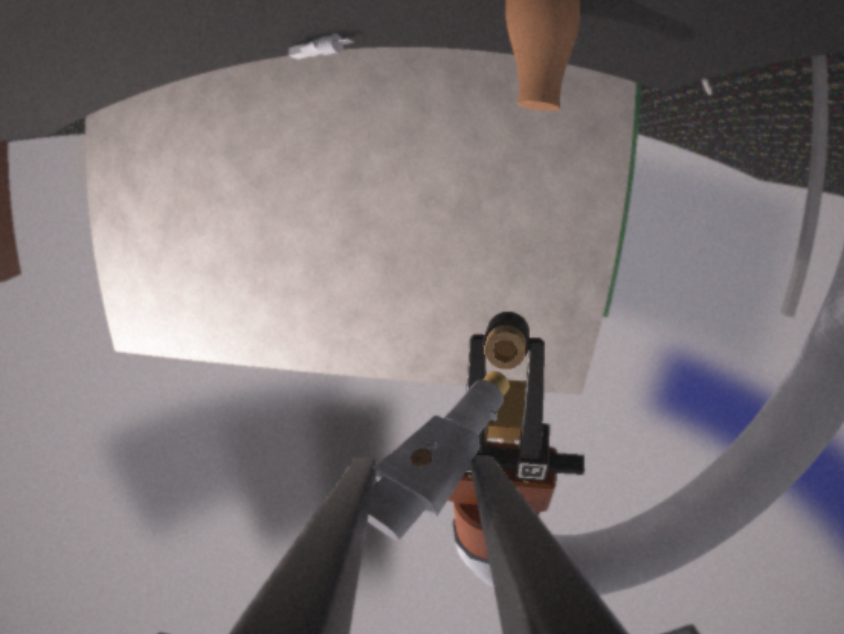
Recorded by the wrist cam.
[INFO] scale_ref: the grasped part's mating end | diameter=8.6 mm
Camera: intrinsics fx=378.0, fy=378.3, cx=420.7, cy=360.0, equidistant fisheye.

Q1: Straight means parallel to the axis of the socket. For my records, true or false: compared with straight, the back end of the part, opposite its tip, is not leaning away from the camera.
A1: False
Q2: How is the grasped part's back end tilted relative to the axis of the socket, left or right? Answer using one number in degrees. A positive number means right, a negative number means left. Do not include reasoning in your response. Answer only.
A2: -21
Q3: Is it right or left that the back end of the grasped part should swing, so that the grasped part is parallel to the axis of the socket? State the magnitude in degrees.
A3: right, 21°
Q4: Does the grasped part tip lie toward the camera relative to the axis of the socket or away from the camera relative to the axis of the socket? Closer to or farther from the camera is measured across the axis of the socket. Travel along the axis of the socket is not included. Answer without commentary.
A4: toward
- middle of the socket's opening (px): (504, 351)
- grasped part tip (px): (498, 380)
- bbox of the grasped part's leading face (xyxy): [488, 370, 509, 390]
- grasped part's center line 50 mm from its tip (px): (402, 494)
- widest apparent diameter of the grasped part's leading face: 25 px
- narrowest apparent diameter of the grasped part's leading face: 16 px
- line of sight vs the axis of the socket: 22°
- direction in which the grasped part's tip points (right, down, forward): [0.61, -0.57, 0.56]
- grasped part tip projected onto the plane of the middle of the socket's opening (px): (505, 347)
